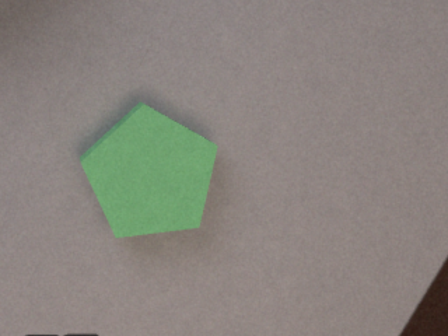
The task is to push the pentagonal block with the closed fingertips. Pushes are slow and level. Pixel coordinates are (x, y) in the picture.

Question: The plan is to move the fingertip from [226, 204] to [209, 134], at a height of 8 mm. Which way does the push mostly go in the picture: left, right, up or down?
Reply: up

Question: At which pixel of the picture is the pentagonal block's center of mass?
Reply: [149, 173]

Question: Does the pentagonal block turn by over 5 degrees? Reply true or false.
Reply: true
